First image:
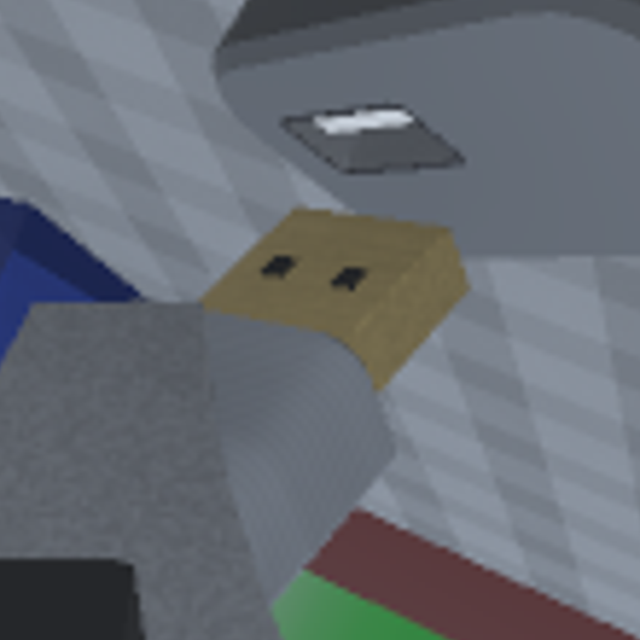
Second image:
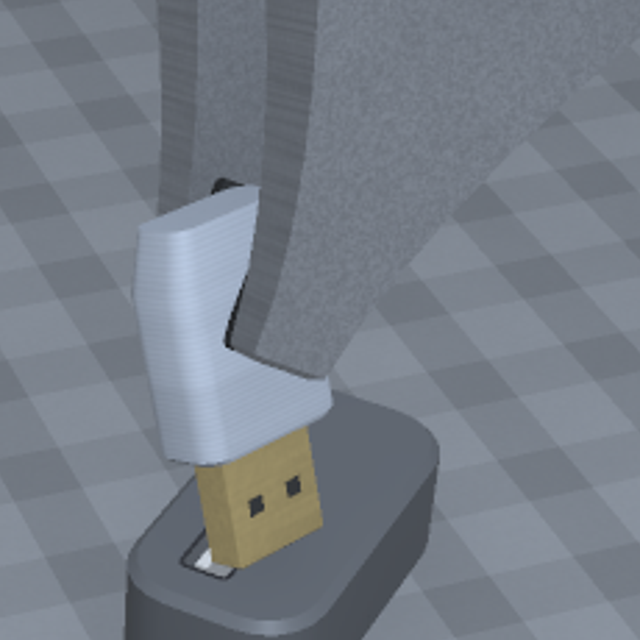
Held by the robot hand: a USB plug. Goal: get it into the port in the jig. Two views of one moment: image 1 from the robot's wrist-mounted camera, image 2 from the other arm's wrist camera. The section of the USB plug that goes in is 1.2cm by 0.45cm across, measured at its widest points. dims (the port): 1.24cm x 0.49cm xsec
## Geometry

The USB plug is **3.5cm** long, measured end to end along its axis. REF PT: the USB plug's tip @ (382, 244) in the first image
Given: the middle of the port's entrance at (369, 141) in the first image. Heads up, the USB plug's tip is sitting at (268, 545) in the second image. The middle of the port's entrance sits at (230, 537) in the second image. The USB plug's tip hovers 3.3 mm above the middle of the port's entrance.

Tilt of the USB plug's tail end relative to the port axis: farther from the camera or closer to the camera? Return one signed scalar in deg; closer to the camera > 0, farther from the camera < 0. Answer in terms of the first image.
18.1
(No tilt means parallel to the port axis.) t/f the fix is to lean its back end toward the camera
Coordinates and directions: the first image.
false
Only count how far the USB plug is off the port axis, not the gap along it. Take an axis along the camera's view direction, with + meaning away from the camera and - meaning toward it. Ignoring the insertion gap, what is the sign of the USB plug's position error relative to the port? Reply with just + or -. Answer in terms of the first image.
+
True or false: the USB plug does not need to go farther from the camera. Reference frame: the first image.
True
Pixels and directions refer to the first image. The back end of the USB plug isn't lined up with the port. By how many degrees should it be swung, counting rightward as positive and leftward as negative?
+12.5°
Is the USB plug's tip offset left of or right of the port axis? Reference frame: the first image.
right
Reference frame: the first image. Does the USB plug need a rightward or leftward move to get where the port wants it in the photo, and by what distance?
Leftward, 3.5 mm
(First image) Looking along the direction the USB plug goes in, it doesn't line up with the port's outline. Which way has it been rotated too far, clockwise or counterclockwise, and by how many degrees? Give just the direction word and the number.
clockwise 18.2
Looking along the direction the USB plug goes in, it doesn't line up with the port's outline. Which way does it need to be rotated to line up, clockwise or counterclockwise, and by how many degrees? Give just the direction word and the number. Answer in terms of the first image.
counterclockwise 18.2
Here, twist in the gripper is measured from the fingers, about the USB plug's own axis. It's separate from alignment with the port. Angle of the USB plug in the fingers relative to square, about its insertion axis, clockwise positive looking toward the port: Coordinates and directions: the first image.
-21.0°
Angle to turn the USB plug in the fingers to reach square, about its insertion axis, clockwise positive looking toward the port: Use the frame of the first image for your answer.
+21.0°
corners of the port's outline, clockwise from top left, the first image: (284, 123), (399, 108), (461, 159), (342, 170)
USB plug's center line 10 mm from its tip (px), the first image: (280, 351)
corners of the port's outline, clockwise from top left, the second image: (235, 498), (277, 512), (225, 578), (182, 562)
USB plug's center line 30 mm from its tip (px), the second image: (218, 260)
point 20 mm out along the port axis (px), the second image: (242, 379)
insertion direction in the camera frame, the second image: [-0.01, 0.76, 0.65]
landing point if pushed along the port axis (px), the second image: (266, 570)
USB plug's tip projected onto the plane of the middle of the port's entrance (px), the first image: (407, 197)
